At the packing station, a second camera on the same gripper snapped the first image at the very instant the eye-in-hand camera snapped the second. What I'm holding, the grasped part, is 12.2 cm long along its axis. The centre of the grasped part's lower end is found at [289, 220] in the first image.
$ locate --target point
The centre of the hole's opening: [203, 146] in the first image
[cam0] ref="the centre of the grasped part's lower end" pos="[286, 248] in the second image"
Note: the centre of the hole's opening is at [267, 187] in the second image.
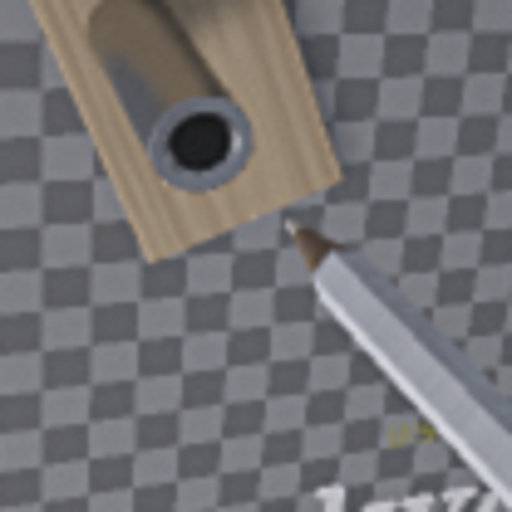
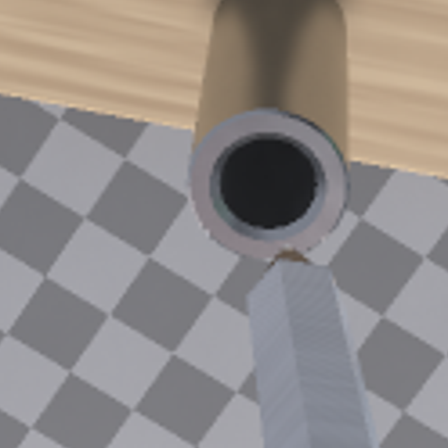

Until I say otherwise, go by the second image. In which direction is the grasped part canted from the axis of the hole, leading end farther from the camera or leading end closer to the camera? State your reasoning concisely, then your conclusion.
If it were straight, the grasped part would be seen about 22° from end-on
It's seen about 17° from end-on
Its tail end leans 22 - 17 = 5° closer to the camera, so its leading end points farther from the camera
So: farther

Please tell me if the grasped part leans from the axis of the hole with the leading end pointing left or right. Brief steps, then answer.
Leading end at [286, 248]
30 mm back along its center line: [306, 358]
If it were straight, that would be at [278, 395]
The difference has a component of 25.0 px right
At about 13.07 px/mm, that's 25.0 / 13.07 = 1.9 mm
Its tail end leans asin(1.9 / 30) = 4° that way, so its leading end points left
So: left

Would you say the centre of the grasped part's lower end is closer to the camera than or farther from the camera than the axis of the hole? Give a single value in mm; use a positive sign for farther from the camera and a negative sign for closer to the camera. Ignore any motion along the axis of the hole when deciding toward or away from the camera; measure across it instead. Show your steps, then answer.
The second image: leading end at [286, 248], hole at [267, 187]
The first image: leading end at [289, 220], hole at [203, 146]
Let g be the gap along the axis, d the offset away from the second image's camera, and s the offset to the right in the second image
s ≈ 2.1 mm
In the second image it looks 5.4 mm out along the axis: 0.35 g + 0.93 d - 0.01 s = 5.4
In the first image it looks 15.0 mm out along the axis: 0.48 g - 0.02 d + 0.88 s = 15.0
Solving: g = 27.2 mm, d = -4.4 mm
So: -4.4

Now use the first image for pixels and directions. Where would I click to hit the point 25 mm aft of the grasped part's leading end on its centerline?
[371, 307]

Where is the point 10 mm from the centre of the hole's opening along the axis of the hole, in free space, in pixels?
[220, 173]

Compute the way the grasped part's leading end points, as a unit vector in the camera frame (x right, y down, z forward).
[-0.53, -0.44, 0.73]

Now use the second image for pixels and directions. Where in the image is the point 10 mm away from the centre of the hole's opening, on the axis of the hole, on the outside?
[265, 223]

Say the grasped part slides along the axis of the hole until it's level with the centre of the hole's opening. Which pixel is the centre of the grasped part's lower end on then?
[291, 144]

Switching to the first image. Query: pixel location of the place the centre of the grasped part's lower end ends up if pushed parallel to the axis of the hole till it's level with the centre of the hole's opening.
[235, 141]
